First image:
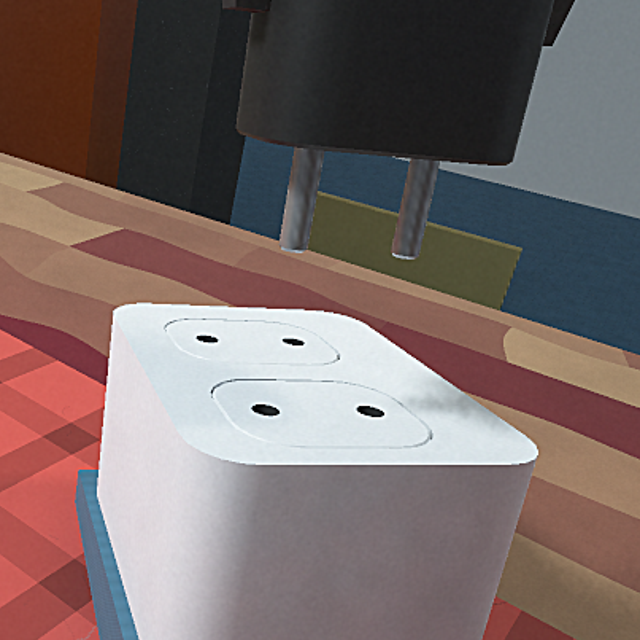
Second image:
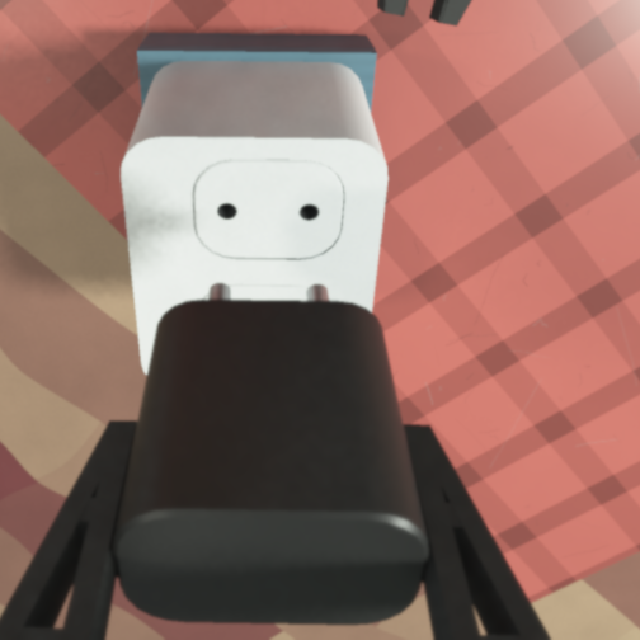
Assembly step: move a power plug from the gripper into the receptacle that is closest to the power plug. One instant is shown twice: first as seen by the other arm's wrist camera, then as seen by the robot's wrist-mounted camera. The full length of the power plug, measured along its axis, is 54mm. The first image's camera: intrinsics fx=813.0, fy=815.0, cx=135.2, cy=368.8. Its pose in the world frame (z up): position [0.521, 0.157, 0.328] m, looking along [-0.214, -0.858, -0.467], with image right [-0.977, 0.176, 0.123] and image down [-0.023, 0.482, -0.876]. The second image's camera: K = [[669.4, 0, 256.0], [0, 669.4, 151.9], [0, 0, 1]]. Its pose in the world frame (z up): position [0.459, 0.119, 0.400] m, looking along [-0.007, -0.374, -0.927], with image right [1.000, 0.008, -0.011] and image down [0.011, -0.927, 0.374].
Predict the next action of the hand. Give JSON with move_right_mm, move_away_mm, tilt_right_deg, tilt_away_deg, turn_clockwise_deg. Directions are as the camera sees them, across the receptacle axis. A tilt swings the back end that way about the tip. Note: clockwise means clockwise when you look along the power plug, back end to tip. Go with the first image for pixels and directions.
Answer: {"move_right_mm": 0.0, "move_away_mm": 0.0, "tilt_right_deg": 0, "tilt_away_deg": 0, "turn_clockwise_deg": 0}
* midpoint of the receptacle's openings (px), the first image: [318, 410]
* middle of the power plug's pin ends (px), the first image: [349, 253]
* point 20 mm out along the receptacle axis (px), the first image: [340, 296]
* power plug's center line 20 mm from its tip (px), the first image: [375, 120]
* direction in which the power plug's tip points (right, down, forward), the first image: [-0.10, 0.93, 0.35]
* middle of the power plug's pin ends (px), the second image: [268, 289]
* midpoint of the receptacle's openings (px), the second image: [268, 211]
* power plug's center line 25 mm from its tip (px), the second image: [269, 391]
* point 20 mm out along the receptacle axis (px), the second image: [268, 267]
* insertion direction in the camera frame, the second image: [0.01, -0.49, 0.87]
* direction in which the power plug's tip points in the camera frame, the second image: [0.01, -0.49, 0.87]
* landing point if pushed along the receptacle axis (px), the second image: [268, 211]
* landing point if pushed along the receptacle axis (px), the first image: [318, 410]
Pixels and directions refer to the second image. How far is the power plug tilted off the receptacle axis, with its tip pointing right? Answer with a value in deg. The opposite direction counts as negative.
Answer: 0
